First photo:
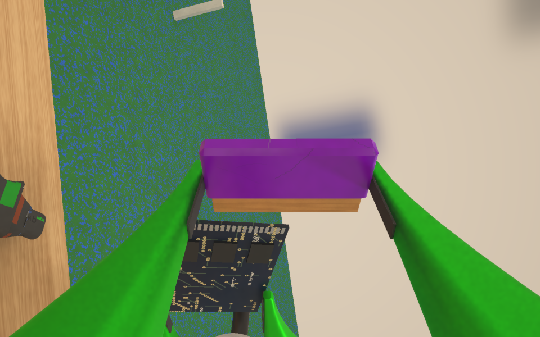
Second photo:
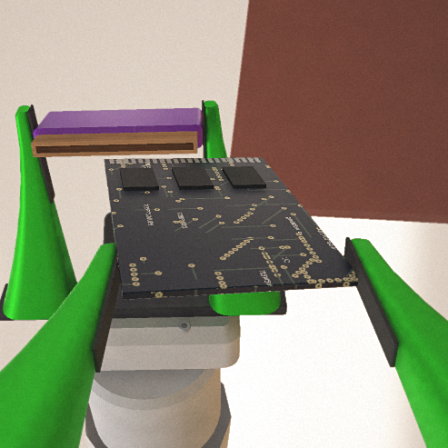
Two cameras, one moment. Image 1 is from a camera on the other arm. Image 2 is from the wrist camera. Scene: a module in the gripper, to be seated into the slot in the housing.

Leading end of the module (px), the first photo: (226, 222)
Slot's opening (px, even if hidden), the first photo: (285, 207)
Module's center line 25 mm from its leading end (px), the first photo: (219, 261)
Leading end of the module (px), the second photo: (185, 160)
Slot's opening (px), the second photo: (114, 148)
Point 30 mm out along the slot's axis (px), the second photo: (98, 189)
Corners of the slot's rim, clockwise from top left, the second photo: (35, 146), (193, 142), (193, 149), (36, 153)
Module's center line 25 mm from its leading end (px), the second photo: (201, 195)
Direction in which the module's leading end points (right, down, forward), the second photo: [-0.19, -0.47, 0.86]
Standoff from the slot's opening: 5.8 mm
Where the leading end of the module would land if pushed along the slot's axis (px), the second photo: (185, 153)
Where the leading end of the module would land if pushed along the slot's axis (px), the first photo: (224, 212)
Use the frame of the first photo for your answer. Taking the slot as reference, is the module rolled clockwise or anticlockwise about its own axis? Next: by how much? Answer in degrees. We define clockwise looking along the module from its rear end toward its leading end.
5° clockwise
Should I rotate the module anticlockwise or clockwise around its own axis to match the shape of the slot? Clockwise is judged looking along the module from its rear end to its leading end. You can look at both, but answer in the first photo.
Anticlockwise
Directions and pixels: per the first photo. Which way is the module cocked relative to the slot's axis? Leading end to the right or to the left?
Right
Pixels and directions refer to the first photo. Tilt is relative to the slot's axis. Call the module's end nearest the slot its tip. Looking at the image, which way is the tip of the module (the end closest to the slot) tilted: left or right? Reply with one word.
right
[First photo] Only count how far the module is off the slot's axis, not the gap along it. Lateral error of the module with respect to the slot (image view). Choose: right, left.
Left
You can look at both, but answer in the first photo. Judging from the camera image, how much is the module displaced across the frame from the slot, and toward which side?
21.0 mm toward the left
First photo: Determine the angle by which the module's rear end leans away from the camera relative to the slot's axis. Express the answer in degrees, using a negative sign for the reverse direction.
1
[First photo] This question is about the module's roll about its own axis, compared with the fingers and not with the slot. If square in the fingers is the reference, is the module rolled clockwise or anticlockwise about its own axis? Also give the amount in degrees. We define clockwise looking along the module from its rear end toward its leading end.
5° clockwise
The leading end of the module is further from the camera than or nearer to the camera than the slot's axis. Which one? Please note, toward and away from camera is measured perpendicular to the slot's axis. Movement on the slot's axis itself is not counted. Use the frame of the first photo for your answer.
Nearer
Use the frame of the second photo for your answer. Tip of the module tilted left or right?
Left
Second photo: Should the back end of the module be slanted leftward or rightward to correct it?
It should be slanted leftward.
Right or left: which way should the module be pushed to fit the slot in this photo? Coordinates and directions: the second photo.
It should be pushed to the left.
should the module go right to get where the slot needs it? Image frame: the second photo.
no
